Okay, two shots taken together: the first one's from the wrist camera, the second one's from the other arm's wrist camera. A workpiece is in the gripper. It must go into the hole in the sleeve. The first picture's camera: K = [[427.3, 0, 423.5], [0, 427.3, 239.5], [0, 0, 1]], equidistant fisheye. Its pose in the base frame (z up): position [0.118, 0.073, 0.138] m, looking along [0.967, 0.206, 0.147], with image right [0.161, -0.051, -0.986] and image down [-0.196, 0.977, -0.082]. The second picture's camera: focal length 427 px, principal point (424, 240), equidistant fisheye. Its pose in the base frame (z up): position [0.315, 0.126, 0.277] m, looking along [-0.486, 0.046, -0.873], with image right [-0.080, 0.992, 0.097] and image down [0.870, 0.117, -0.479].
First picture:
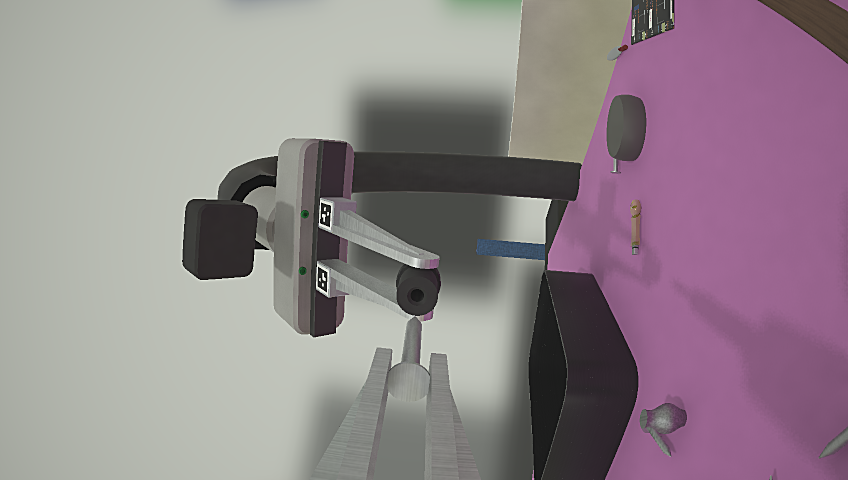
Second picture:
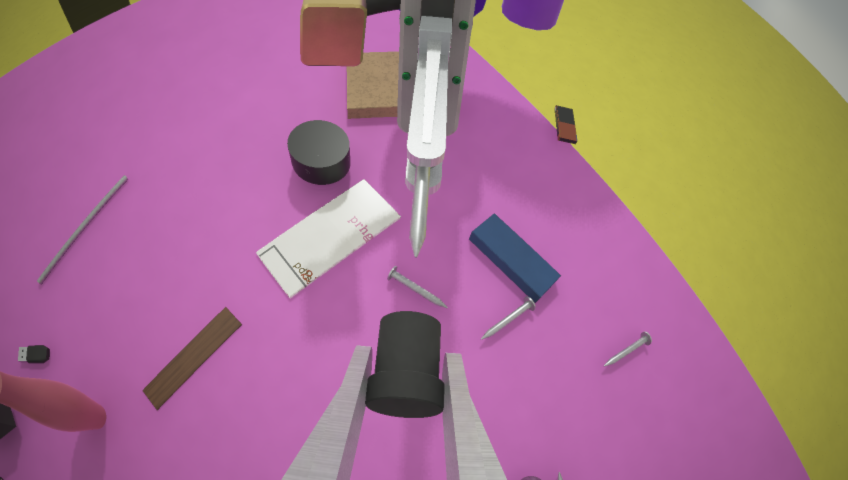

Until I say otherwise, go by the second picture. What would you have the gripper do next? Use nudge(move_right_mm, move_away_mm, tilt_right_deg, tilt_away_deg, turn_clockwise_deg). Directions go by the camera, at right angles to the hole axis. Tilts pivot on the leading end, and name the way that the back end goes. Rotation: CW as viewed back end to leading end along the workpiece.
nudge(0.0, 0.0, 0, 0, 0)
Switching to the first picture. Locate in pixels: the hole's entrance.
(417, 296)
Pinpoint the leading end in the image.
(415, 317)
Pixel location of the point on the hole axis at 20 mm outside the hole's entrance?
(415, 314)
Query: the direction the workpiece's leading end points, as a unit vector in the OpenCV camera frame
[0.02, -0.19, 0.98]
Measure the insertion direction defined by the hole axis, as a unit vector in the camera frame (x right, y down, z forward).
[0.02, -0.19, 0.98]
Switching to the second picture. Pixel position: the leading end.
(415, 257)
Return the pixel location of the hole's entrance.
(410, 325)
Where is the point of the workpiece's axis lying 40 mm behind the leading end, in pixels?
(423, 167)
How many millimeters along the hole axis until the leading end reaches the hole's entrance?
23 mm
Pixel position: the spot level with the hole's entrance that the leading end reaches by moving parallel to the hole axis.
(410, 325)
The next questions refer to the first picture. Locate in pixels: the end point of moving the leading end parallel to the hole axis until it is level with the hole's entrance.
(417, 296)
